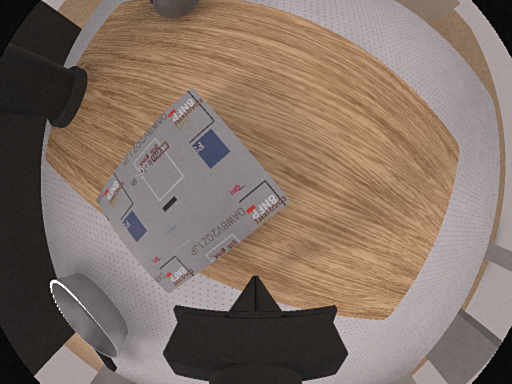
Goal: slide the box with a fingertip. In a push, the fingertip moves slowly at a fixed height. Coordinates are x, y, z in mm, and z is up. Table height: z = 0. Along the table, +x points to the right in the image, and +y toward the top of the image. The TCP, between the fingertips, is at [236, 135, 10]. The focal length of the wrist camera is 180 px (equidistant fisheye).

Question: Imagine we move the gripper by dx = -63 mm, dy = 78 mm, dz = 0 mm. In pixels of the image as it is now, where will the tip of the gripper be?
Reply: [177, 192]

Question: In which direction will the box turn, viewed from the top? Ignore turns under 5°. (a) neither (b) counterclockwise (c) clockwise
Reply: a
